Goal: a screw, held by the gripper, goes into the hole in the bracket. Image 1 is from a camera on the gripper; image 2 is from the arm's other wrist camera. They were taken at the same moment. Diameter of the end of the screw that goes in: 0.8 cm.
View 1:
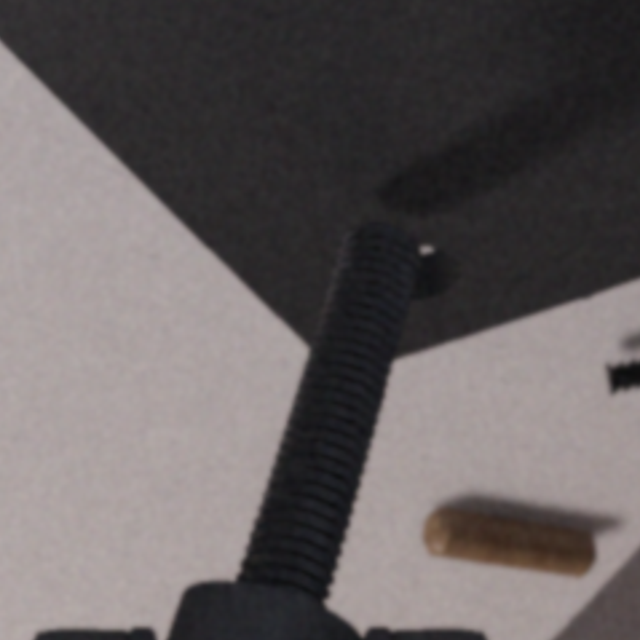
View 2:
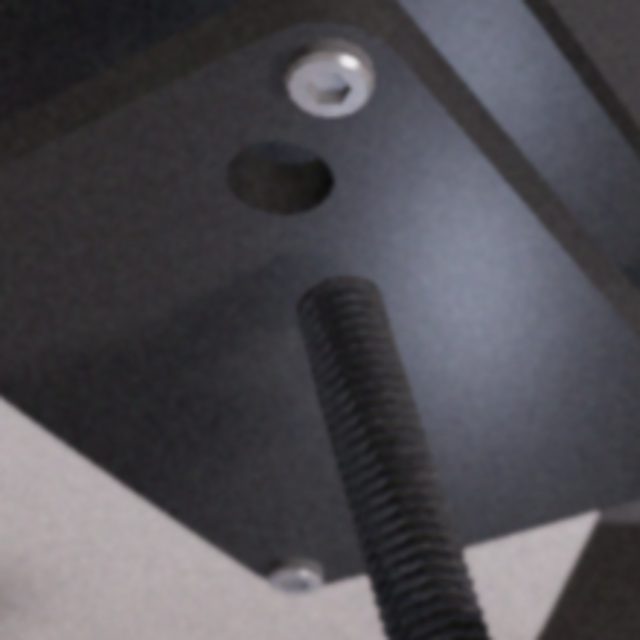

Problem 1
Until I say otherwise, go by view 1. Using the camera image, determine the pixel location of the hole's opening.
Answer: [416, 274]
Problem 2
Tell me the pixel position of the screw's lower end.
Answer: [383, 246]
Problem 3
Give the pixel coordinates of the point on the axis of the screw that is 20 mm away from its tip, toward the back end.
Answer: [332, 421]
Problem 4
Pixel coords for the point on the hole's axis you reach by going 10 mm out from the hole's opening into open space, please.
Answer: [423, 354]
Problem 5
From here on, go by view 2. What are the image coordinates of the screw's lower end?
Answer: [338, 302]
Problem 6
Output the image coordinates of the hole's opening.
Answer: [280, 179]
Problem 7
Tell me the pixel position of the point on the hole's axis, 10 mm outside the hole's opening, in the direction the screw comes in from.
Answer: [269, 270]
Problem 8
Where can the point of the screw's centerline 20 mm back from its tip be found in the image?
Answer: [393, 490]
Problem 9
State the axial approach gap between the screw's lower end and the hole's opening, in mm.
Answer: 5
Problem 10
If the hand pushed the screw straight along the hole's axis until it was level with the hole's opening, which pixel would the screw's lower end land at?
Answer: [341, 261]
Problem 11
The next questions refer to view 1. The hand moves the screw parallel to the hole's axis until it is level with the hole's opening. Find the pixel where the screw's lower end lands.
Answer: [380, 208]
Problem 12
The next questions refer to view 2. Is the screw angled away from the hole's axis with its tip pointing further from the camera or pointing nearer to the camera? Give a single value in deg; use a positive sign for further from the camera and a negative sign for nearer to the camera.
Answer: 3
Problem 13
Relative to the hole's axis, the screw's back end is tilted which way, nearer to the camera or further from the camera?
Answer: Nearer
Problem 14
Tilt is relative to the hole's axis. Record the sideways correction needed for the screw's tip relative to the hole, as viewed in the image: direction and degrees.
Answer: Right, 16°
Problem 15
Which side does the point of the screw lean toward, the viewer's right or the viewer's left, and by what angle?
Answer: The viewer's left, 16°
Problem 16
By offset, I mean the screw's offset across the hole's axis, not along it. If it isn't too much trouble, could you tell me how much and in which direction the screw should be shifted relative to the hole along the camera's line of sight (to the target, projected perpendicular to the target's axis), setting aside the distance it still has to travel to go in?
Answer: 10 mm toward the camera
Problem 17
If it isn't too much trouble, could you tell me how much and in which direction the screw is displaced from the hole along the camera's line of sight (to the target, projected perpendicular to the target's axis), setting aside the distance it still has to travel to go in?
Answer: 10 mm away from the camera
